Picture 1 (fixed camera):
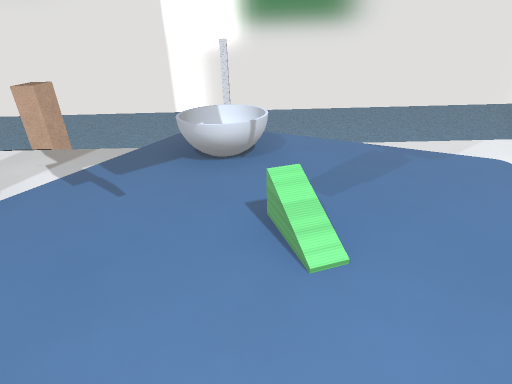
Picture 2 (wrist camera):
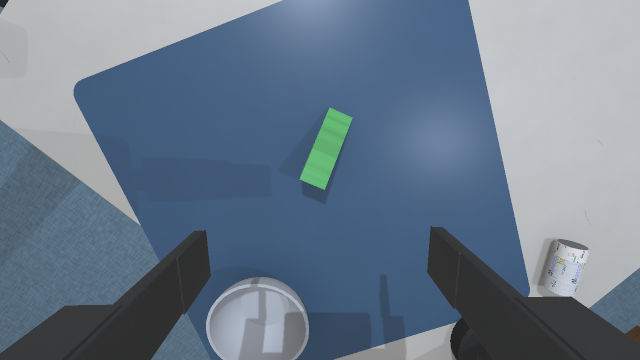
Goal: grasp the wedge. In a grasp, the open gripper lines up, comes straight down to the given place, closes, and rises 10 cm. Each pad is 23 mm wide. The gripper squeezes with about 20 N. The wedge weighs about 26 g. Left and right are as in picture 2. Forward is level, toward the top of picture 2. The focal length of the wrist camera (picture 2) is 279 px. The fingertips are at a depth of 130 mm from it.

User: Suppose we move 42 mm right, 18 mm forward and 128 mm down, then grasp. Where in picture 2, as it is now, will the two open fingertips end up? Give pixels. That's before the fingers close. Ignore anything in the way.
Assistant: (308, 168) and (421, 166)

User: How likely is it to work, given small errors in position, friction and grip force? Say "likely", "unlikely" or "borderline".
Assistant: unlikely

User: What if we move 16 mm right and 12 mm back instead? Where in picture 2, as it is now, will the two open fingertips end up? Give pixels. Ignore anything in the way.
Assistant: (244, 276) and (460, 272)

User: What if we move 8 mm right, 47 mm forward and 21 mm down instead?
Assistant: (232, 147) and (434, 144)

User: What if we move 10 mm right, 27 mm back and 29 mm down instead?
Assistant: (249, 271) and (423, 268)

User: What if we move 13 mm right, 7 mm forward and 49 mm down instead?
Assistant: (257, 207) and (419, 204)

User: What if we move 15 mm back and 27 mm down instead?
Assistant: (228, 256) and (408, 252)

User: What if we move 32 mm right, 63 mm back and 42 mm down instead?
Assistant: (288, 311) and (443, 308)

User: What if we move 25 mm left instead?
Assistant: (155, 253) and (376, 249)
